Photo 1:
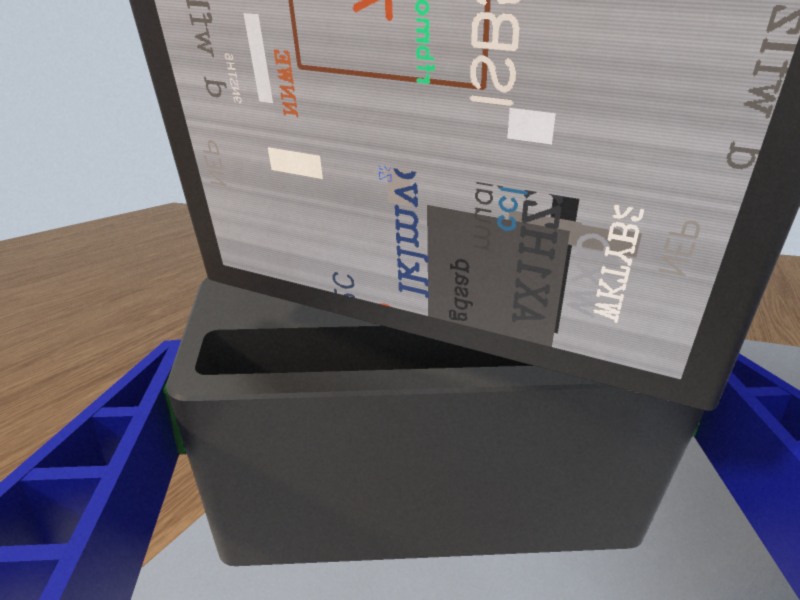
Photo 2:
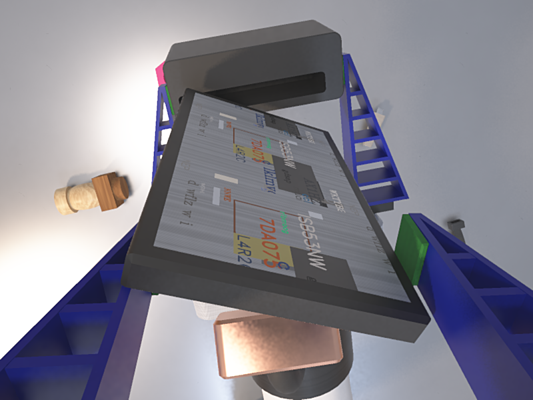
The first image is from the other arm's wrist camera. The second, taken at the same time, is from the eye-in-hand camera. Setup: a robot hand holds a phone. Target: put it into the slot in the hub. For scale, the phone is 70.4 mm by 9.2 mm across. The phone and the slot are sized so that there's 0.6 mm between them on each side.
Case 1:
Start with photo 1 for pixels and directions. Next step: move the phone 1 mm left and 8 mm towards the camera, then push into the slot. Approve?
No. That move goes the wrong way. Tilt the phone's rear end 3° right, pivoting on its tip. Twist it 27° counterclockwise, as seen from its rear end. Shift the phone 1 mm left and 8 mm away from the camera. Then push it straight in.

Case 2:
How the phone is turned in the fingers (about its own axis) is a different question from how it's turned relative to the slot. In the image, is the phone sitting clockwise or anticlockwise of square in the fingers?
clockwise

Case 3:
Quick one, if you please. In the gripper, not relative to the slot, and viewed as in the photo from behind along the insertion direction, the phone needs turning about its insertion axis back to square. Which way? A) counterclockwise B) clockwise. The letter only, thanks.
A
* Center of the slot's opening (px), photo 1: [428, 345]
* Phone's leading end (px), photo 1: [434, 322]
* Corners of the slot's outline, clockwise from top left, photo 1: [205, 330], [636, 319], [660, 362], [192, 375]
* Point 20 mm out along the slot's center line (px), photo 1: [434, 238]
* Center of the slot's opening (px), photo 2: [253, 94]
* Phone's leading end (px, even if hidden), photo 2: [257, 118]
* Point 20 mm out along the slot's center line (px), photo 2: [257, 107]
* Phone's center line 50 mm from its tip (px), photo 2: [264, 164]
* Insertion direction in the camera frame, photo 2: [-0.12, -0.50, 0.86]
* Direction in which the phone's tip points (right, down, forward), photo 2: [-0.07, -0.51, 0.86]
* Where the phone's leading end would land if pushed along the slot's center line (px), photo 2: [255, 110]
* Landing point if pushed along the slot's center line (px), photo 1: [430, 383]
